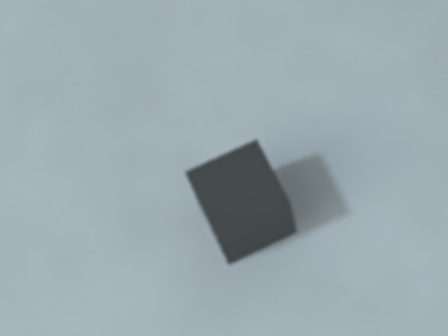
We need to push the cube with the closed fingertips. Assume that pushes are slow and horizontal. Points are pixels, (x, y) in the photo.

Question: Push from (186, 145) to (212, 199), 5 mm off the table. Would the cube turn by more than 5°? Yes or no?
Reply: Yes

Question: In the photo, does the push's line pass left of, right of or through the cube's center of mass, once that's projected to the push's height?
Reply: Left of it

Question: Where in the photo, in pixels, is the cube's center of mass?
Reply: (242, 203)

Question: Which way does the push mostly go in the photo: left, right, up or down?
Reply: down
